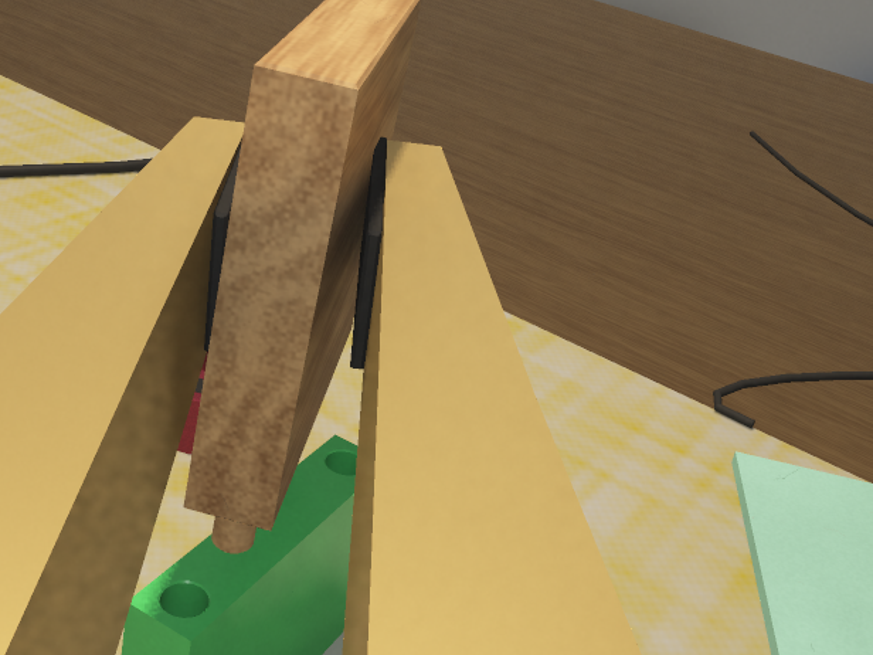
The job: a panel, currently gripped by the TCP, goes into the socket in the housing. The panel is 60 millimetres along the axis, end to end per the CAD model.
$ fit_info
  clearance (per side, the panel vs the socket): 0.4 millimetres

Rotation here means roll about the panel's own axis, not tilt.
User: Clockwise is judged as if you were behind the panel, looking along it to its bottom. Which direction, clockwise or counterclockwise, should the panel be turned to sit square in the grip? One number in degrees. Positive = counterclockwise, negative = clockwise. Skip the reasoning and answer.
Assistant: 8

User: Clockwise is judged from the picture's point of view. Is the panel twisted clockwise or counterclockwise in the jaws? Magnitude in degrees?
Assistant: clockwise, 8°

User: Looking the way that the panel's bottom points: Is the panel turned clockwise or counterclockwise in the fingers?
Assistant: clockwise
